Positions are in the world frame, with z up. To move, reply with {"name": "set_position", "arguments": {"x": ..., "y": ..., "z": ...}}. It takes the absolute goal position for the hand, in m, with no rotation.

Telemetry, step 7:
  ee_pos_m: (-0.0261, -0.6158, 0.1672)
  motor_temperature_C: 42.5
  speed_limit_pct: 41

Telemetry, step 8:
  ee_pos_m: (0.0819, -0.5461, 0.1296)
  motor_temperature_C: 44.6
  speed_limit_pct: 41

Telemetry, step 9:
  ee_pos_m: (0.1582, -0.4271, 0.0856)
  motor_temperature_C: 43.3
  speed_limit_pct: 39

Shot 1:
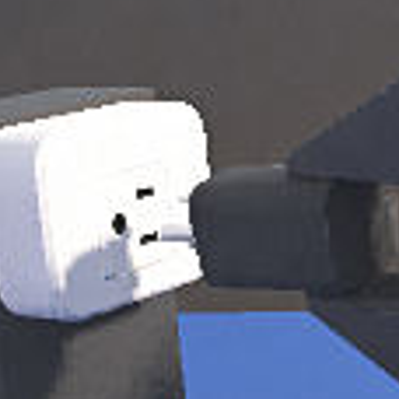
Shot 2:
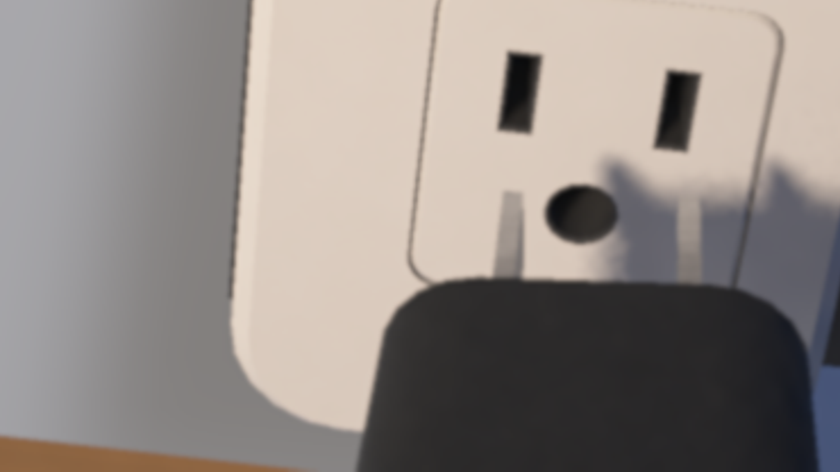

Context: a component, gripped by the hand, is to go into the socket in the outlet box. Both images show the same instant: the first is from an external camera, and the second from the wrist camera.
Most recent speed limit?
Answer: 39%

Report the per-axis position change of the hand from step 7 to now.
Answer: (0.1843, 0.1887, -0.0816)

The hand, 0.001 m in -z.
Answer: {"name": "set_position", "arguments": {"x": 0.1582, "y": -0.4271, "z": 0.0846}}
